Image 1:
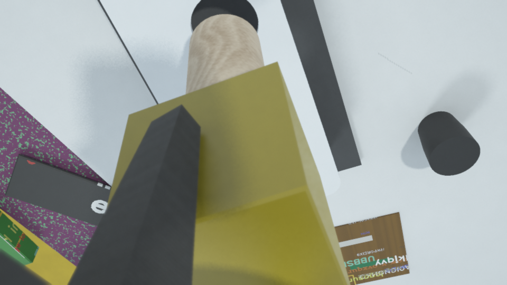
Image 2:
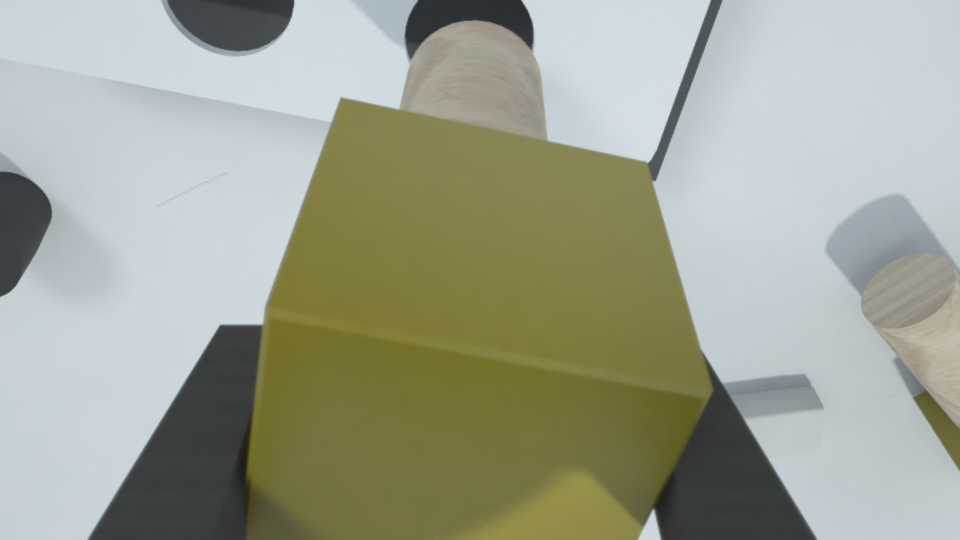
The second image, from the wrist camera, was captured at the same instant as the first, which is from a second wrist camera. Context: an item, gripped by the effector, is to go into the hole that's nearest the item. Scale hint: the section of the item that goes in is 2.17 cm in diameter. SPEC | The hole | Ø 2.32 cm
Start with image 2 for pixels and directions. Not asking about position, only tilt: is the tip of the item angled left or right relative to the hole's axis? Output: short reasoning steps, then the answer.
Tip at (474, 87)
50 mm back along its center line: (463, 261)
If it were straight, that would be at (481, 252)
The difference has a component of 18.9 px left
At about 8.8 px/mm, that's 18.9 / 8.8 = 2.1 mm
Its rear end leans asin(2.1 / 50) = 2° that way, so its tip points right
So: right
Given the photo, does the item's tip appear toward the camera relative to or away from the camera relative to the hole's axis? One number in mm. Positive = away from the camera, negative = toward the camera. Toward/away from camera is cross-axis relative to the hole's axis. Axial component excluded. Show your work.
Image 2: tip at (474, 87), hole at (469, 41)
Image 1: tip at (224, 48), hole at (224, 25)
Let g be the gap along the axis, d the offset away from image 2's camera, and s the offset to the right in image 2
s ≈ 0.4 mm
In image 2 it looks 7.1 mm out along the axis: 0.32 g + 0.95 d = 7.1
In image 1 it looks 6.7 mm out along the axis: 0.38 g - 0.58 d - 0.72 s = 6.7
Solving: g = 19.7 mm, d = 0.8 mm
So: 0.8
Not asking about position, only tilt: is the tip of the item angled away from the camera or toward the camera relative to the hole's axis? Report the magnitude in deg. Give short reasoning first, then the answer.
If it were straight, the item would be seen about 22° from end-on
It's seen about 23° from end-on
Its rear end leans 23 - 22 = 1° away from the camera, so its tip points toward the camera
So: toward, 1°
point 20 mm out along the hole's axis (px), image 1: (223, 51)
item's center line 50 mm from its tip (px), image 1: (230, 149)
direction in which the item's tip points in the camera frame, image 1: [-0.07, -0.61, 0.79]
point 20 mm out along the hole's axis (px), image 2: (471, 83)
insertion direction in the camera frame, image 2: [-0.02, -0.55, 0.84]
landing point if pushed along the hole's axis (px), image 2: (472, 46)
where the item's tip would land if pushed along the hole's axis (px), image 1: (225, 23)
